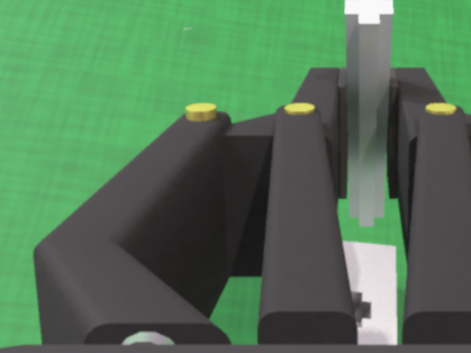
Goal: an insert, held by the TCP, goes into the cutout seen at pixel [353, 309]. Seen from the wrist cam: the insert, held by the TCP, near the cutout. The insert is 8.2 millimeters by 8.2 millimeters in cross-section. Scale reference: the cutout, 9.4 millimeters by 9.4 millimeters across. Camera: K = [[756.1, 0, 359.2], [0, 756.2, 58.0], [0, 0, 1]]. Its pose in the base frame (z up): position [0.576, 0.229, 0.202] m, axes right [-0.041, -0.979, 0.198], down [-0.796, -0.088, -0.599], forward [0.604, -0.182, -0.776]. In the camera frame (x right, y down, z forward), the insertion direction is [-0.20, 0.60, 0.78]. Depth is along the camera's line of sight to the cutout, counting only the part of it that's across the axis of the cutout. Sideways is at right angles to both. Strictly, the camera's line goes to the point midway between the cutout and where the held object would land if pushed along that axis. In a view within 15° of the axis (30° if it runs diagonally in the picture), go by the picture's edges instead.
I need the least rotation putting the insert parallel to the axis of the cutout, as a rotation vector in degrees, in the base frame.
[11, -5, 0]
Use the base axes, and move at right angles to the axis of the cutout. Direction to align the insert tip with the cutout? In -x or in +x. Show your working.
Move right ≈ 8.3 mm, along [-0.47, -0.88, 0.00]
Move away from the camera ≈ -11.3 mm, along [0.88, -0.47, 0.00]
x: 8.3 × -0.47 + -11.3 × 0.88 = -13.8 mm
Answer: -x
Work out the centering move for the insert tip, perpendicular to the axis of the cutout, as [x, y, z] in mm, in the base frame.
[-13.8, -2.1, 0.0]
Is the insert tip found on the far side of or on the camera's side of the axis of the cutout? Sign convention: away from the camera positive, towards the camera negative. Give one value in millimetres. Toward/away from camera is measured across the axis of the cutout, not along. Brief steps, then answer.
Leading end at x=366, y=211, cutout at x=353, y=309
Gap along the axis ≈ 28.9 mm
Pushed straight in, it lands at x=344, y=258
Its miss has a component of 40.1 px away from the camera
Scale that way ≈ 3.56 px/mm
Offset = 40.1 / 3.56 = 11.3 mm
Answer: 11.3
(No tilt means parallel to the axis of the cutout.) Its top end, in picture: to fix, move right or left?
right
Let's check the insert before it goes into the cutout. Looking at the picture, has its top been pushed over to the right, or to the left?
Left
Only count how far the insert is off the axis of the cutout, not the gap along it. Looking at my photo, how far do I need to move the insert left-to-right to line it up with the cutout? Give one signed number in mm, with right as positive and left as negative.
+8.3 mm
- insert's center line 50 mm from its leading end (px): x=368, y=76
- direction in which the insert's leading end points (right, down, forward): [0.00, 0.67, 0.74]
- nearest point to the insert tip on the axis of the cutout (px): x=377, y=266
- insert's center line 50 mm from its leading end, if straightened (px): x=420, y=95
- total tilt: 12°
